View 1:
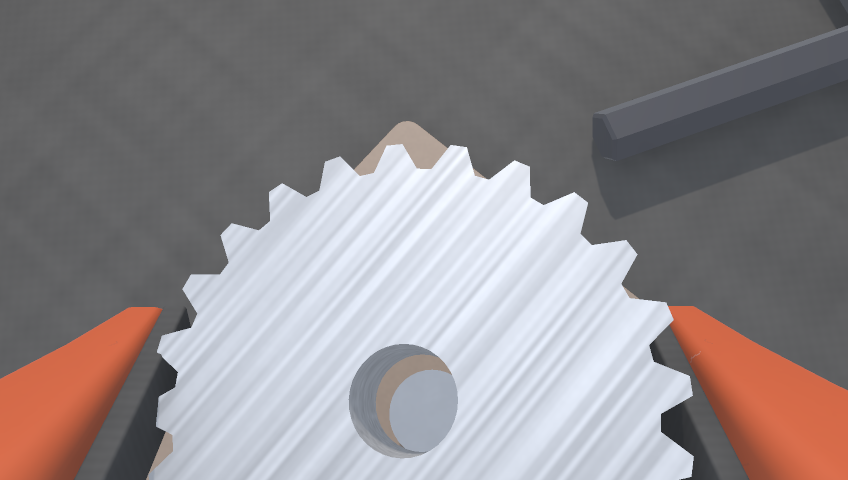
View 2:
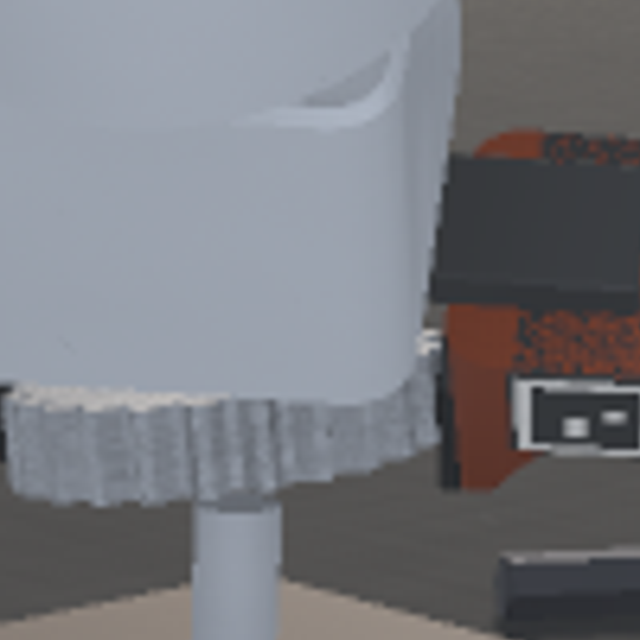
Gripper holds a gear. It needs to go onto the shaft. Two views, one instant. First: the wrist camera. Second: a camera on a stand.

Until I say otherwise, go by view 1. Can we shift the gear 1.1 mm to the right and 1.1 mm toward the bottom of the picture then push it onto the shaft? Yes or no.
No. Tilt the gear's rear end 8° to the right, pivoting on its leading end. Then make that move, and slide it straight on.
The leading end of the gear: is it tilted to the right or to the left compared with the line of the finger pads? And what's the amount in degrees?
10° right
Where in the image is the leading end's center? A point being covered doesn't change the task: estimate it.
(421, 402)
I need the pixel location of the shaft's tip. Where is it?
(432, 413)
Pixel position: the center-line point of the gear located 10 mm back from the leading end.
(404, 400)
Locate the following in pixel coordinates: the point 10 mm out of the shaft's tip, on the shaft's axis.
(431, 413)
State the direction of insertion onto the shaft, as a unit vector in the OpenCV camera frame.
[0.01, 0.26, 0.97]
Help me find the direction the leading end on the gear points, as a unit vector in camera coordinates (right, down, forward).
[0.16, 0.26, 0.95]
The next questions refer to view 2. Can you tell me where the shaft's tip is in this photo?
(239, 503)
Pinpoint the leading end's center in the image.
(233, 454)
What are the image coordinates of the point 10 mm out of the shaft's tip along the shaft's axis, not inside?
(242, 419)
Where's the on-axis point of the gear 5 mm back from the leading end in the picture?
(228, 412)
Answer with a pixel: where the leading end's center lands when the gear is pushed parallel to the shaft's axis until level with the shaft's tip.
(231, 501)
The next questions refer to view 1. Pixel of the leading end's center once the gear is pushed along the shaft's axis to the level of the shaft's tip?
(422, 403)
